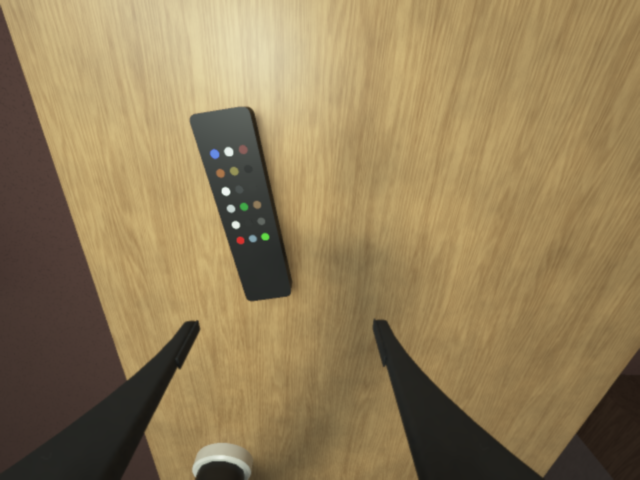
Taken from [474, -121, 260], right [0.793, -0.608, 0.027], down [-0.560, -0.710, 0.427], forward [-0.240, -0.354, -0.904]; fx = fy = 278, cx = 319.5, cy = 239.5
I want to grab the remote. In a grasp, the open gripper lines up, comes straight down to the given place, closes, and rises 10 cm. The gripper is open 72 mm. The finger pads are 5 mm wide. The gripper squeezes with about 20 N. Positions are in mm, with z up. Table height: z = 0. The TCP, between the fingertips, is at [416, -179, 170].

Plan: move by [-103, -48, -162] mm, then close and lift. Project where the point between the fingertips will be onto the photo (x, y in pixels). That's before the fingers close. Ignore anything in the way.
[256, 292]

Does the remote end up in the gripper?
No

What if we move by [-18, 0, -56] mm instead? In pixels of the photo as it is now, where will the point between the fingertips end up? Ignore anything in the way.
[271, 275]

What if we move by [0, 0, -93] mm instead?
[297, 233]
